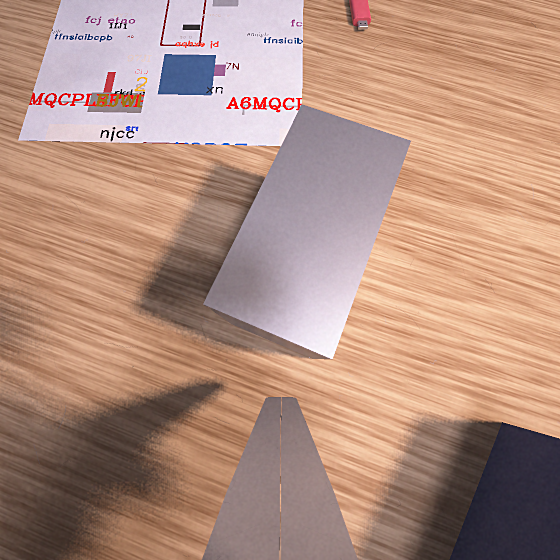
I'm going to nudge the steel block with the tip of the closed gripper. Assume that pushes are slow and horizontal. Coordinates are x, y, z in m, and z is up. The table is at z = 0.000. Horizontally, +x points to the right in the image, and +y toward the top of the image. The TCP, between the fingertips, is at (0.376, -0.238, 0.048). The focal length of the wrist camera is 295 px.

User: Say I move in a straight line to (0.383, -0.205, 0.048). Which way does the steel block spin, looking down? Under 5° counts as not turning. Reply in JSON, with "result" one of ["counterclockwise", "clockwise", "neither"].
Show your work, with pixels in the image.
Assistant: The push goes from (281, 400) to (295, 323).
In the image, it goes mostly up.
The center of mass is at (308, 246). Projected to the push's height, it's at (310, 236).
The push's line passes through the center of mass.
Pushing up, through the center of mass, slides it with almost no turn.
Answer: {"result": "neither"}
